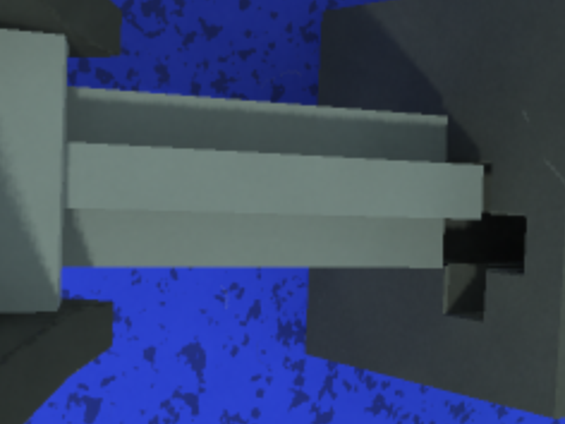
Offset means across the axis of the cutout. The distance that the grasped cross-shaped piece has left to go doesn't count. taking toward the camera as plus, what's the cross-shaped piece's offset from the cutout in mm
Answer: -6.4 mm
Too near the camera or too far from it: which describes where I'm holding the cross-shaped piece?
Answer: Too far from it.
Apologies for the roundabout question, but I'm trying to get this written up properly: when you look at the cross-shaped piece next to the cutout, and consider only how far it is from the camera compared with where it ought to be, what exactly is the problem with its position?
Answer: It's too far from the camera
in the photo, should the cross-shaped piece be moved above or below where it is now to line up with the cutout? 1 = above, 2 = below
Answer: 2
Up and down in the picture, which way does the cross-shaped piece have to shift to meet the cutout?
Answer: Down
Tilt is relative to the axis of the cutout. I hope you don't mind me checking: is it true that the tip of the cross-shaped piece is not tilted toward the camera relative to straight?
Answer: Yes
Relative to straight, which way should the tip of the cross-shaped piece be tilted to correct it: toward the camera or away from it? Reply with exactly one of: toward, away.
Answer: toward
